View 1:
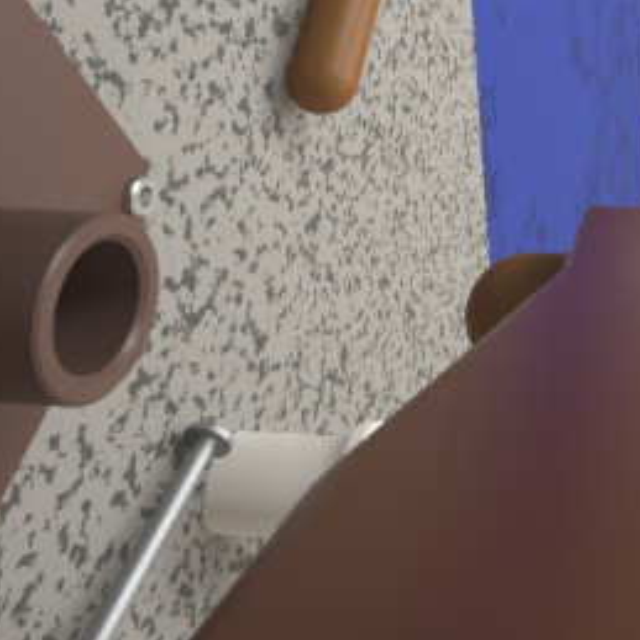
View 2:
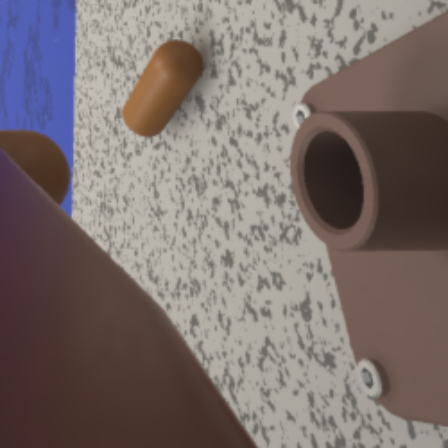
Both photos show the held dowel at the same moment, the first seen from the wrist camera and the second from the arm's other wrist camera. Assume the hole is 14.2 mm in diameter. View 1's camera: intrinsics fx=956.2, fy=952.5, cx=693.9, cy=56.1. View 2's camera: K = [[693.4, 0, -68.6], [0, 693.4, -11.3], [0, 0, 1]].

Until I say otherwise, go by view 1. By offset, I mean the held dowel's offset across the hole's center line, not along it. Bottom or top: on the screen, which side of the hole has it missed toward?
top
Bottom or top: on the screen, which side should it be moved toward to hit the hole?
bottom
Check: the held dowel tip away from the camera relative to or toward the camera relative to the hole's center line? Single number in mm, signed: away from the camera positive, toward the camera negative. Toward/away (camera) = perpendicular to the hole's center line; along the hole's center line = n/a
2
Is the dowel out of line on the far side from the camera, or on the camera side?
On the far side from the camera, 2 mm.
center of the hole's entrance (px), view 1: [104, 307]
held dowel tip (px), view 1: [467, 313]
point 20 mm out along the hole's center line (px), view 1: [287, 316]
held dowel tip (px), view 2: [68, 173]
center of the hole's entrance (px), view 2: [327, 179]
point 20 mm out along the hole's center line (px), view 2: [197, 180]
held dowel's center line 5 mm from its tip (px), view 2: [35, 174]
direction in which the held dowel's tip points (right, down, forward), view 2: [1.00, -0.01, 0.04]
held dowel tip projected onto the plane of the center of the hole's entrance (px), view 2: [317, 172]
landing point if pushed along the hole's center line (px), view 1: [119, 297]
